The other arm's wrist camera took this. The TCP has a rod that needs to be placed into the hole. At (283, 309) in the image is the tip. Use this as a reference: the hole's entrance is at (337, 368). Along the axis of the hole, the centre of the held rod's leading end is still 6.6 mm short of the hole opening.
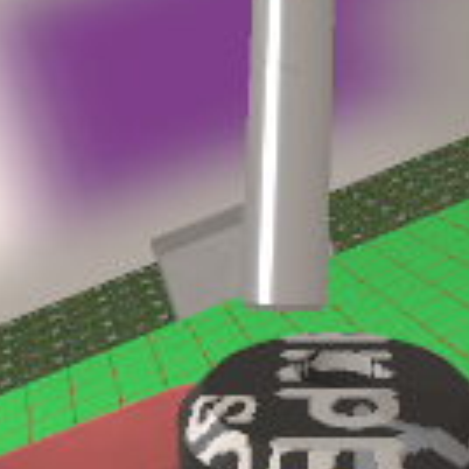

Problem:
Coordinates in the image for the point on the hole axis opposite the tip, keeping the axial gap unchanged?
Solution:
(337, 300)
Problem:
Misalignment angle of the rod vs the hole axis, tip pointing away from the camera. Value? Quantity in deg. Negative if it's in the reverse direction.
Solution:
-18.3
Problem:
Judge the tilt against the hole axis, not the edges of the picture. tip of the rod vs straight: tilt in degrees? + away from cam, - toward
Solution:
-18.3°
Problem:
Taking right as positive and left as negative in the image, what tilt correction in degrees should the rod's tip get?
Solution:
1.9°
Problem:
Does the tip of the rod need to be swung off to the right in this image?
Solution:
Yes.
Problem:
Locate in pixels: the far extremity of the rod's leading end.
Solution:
(283, 307)
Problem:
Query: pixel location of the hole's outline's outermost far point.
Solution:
(336, 350)
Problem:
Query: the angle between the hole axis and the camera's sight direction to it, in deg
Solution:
66.1°
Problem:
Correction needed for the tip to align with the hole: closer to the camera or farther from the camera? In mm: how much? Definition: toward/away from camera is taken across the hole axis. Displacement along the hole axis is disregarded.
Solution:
Farther, 2.3 mm
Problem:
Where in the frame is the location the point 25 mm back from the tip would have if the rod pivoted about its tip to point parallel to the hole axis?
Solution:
(281, 39)
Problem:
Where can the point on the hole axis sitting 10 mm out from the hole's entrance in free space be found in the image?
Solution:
(337, 264)
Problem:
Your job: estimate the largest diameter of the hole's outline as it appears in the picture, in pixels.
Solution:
88 px
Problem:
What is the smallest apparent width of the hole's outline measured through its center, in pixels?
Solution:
38 px
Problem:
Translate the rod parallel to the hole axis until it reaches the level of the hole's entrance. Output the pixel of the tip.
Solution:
(283, 379)
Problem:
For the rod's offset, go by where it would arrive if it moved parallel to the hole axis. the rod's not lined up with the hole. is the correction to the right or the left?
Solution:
to the right
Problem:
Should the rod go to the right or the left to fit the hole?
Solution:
It should go to the right.
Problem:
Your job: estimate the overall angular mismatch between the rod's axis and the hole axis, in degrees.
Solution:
18.4°
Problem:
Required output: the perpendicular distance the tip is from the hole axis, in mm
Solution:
5.5 mm
